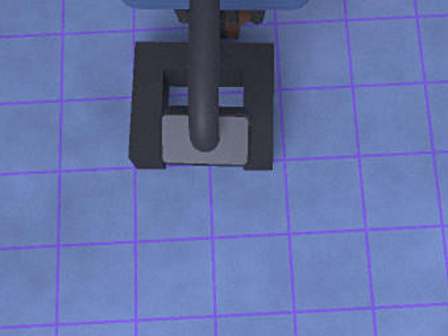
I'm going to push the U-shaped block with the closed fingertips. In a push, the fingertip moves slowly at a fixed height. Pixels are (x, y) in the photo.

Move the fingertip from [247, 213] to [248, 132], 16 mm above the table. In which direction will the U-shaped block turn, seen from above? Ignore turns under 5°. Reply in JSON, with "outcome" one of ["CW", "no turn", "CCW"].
{"outcome": "CCW"}
